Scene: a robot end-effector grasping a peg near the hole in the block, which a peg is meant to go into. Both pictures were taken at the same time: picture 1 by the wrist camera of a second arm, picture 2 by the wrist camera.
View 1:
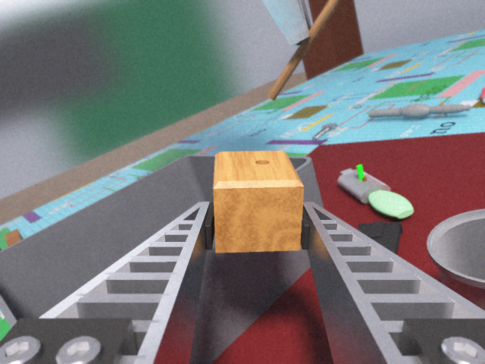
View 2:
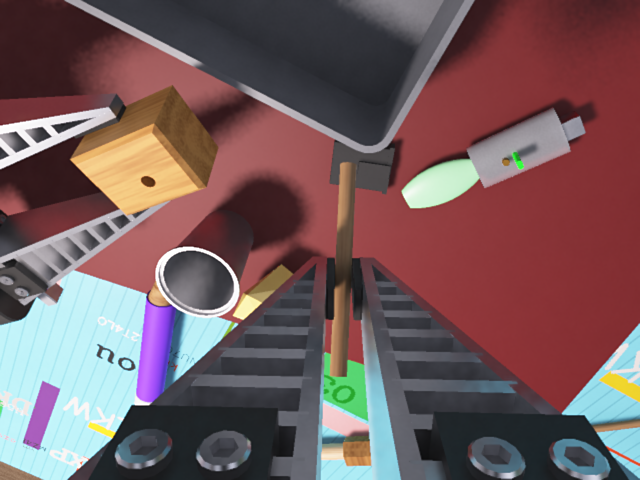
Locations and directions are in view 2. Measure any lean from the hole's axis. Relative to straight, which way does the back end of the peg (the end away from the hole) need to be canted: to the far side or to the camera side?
Camera side
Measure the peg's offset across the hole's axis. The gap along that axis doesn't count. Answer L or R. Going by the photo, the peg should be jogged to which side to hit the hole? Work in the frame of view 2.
L
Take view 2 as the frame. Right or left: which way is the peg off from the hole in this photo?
It's off to the right.
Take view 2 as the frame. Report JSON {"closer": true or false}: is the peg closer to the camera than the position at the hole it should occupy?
{"closer": true}
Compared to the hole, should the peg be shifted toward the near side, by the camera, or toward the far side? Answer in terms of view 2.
Toward the far side, 36 mm.
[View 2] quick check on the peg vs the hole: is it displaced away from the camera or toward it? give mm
toward the camera, 36 mm
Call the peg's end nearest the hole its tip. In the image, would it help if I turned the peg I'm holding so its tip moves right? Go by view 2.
Yes
